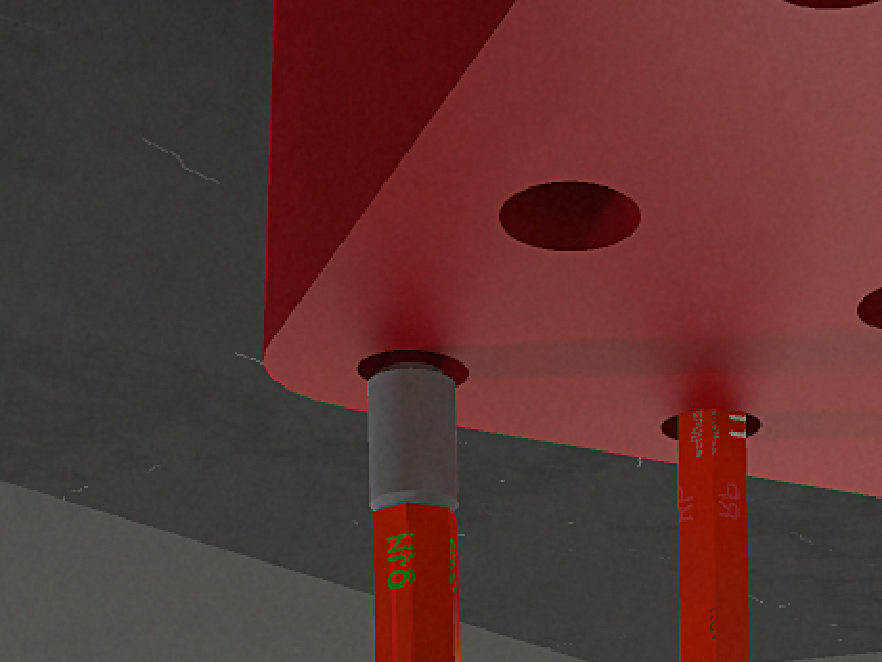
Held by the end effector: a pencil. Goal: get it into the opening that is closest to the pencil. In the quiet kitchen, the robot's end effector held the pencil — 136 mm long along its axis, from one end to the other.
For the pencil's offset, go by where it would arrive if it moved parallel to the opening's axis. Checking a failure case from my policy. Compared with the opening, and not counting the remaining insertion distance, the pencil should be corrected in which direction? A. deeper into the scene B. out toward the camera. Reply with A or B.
A
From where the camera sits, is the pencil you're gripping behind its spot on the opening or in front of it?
In front
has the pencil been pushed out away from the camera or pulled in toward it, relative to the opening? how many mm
pulled in toward the camera, 2.0 mm
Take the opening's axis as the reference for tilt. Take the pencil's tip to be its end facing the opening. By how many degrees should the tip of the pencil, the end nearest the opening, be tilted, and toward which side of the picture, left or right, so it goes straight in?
2° to the right
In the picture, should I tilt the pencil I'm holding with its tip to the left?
No
